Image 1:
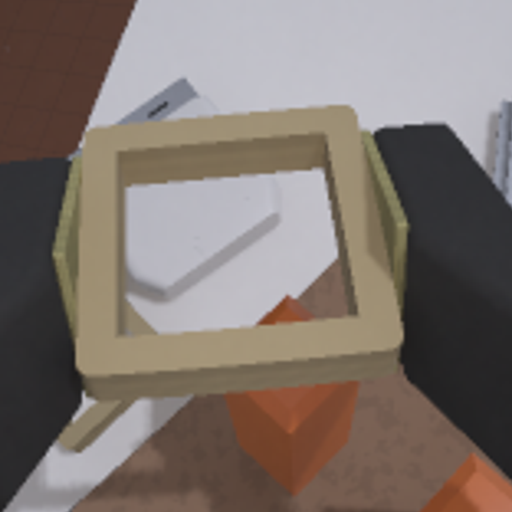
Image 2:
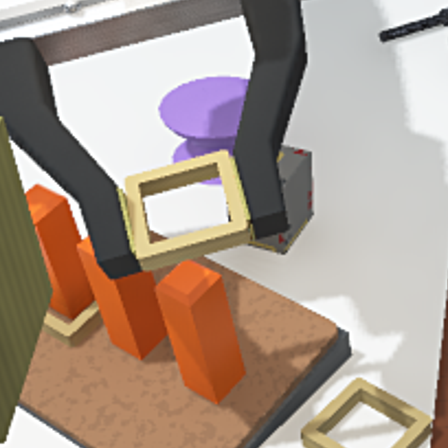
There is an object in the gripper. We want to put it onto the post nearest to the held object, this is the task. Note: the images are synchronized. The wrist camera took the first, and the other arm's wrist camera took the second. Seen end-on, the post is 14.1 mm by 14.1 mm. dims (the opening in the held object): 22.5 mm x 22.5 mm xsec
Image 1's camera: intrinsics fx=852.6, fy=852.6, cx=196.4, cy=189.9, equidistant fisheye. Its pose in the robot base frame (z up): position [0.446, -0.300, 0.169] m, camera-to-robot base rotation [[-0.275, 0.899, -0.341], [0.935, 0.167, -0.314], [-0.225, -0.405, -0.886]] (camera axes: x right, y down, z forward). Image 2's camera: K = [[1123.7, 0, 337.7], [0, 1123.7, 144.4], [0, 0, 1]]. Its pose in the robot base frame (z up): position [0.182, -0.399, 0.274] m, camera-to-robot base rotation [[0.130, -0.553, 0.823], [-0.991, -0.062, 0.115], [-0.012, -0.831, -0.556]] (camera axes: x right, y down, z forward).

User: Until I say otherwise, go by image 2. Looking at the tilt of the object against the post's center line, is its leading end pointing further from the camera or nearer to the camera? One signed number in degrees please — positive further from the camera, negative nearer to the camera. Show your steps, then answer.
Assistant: Leading end at (188, 216)
10 mm back along its center line: (181, 193)
If it were straight, that would be at (181, 190)
The difference has a component of 2.6 px nearer to the camera
At about 2.45 px/mm, that's 2.6 / 2.45 = 1.1 mm
Its back end leans asin(1.1 / 10) = 6° that way, so its leading end points further from the camera
Answer: 6

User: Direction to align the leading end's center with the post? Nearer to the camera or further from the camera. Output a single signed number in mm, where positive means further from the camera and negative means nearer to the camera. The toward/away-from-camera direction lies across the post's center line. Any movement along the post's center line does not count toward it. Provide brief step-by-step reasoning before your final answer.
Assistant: Image 2: leading end at (188, 216), post at (186, 276)
Image 1: leading end at (232, 261), post at (288, 357)
Let g be the gap along the axis, d the offset away from image 2's camera, and s the offset to the right in image 2
s ≈ 5.1 mm
In image 2 it looks 15.8 mm out along the axis: 0.7 g + 0.71 d - 0.01 s = 15.8
In image 1 it looks 10.4 mm out along the axis: 0.33 g - 0.94 d - 0.09 s = 10.4
Solving: g = 25.3 mm, d = -2.7 mm
Answer: 2.7
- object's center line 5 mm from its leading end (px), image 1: (229, 234)
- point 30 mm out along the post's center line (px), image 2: (165, 203)
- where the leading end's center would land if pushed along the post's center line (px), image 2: (205, 278)
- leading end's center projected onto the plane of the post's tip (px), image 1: (247, 344)
